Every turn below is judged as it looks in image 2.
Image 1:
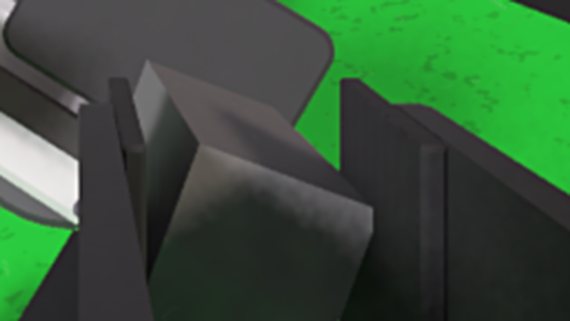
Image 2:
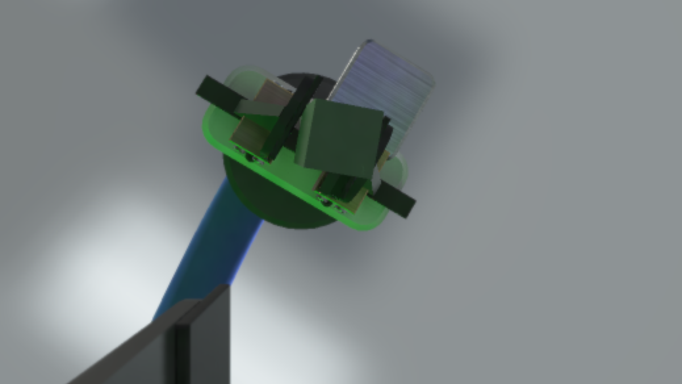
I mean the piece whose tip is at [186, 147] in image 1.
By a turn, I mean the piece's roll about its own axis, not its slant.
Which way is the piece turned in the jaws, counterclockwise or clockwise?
counterclockwise

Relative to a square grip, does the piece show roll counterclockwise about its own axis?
yes
